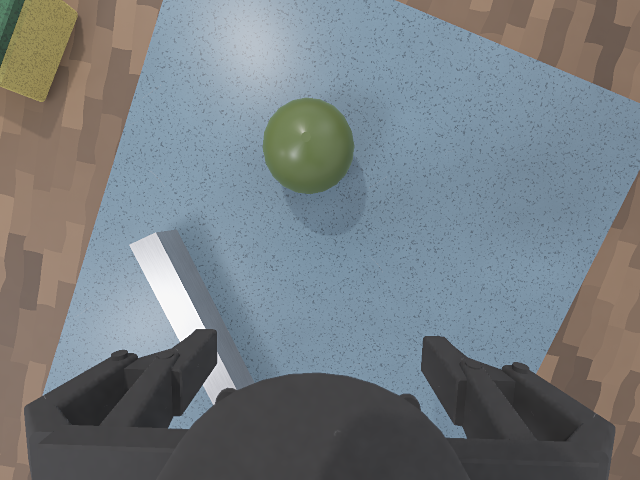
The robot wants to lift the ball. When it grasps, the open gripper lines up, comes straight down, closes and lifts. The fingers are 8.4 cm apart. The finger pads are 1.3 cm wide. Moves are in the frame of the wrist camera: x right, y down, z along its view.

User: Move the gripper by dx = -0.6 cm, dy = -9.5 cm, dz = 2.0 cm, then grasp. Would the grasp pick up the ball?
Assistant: No

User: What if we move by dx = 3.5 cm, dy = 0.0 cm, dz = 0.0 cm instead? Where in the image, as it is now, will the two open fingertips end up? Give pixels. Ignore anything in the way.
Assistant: (302, 347) and (507, 353)

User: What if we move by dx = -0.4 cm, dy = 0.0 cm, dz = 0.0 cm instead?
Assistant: (207, 347) and (411, 353)

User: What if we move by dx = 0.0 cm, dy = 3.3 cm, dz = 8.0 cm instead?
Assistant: (259, 351) and (380, 354)

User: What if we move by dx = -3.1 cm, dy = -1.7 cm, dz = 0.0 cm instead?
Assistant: (142, 306) and (346, 312)
